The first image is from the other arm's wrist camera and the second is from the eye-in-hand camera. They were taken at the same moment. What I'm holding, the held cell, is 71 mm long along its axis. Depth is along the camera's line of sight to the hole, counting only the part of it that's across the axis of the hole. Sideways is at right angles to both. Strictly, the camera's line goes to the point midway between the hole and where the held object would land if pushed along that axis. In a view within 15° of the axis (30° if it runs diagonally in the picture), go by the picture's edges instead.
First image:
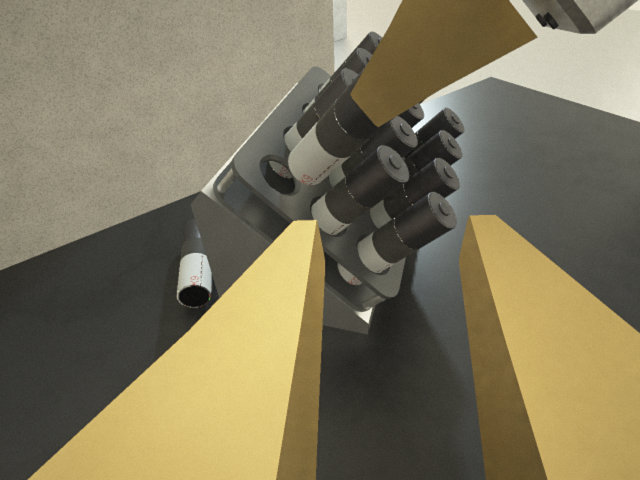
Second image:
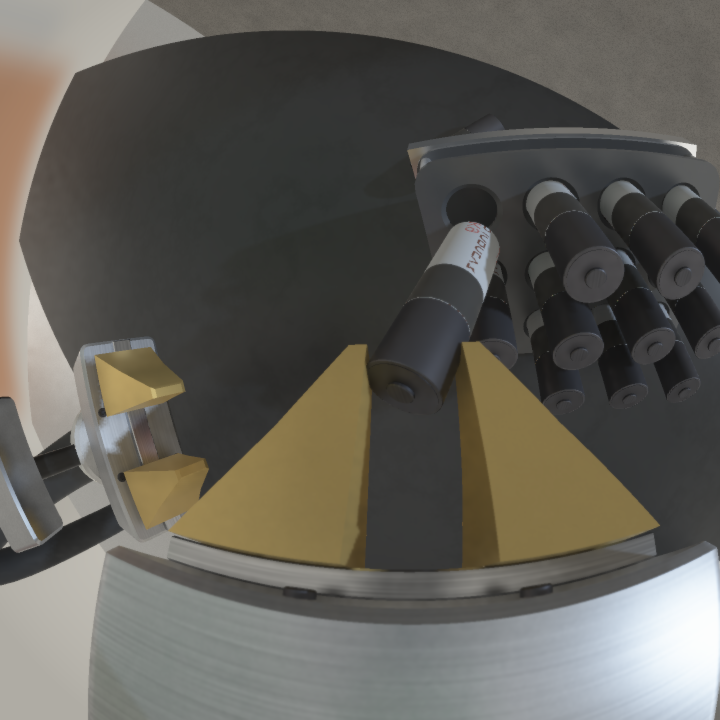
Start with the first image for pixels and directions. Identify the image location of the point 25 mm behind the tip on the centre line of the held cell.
(331, 142)
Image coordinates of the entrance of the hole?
(280, 174)
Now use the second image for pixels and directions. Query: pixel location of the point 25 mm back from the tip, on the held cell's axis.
(455, 282)
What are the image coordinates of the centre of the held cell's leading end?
(472, 245)
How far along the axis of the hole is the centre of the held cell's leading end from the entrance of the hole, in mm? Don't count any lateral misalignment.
17.0 mm
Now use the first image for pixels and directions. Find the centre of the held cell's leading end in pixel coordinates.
(307, 165)
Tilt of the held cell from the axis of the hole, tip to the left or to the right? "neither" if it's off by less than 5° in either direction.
neither
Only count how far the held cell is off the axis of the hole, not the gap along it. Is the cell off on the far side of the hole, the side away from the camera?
No
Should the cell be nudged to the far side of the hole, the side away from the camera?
Yes
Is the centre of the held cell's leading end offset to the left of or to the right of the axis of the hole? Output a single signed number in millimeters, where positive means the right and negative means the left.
6.3
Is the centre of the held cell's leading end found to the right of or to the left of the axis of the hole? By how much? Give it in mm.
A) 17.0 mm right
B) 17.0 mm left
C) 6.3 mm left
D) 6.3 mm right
D
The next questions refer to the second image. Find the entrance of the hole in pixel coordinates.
(472, 212)
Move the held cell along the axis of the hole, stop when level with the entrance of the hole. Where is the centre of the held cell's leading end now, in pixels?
(469, 225)
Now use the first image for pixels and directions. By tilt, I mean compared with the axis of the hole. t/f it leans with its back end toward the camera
true
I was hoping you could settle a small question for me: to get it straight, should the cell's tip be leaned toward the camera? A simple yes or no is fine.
Yes
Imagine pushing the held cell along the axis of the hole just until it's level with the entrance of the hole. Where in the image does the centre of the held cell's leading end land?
(288, 184)
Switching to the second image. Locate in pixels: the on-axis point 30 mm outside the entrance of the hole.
(480, 249)
